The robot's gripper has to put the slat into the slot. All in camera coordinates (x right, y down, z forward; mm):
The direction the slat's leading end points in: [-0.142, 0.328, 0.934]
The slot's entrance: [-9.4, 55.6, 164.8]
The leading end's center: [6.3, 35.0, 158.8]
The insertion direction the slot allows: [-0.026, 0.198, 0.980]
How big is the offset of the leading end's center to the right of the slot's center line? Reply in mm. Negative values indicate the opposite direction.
15
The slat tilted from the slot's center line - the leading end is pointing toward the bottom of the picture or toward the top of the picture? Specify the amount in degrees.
Down, 8 deg
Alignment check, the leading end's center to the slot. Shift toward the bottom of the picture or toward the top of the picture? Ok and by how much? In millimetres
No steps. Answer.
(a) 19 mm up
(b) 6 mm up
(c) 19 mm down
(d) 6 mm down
c
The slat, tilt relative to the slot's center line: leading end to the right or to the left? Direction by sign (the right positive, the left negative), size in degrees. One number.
-7
